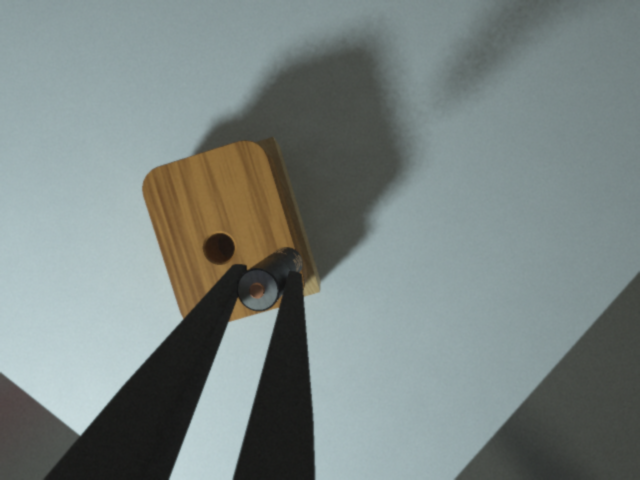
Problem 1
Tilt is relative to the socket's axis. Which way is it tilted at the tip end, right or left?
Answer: right
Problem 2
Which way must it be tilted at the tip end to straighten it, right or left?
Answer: left
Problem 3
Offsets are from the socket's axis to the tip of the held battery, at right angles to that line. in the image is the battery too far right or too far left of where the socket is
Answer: too far right
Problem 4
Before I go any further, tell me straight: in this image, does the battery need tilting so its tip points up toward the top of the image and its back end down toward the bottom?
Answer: No
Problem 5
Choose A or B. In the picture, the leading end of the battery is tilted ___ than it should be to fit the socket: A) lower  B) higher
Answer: B
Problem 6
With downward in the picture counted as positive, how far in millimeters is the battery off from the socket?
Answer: +4 mm
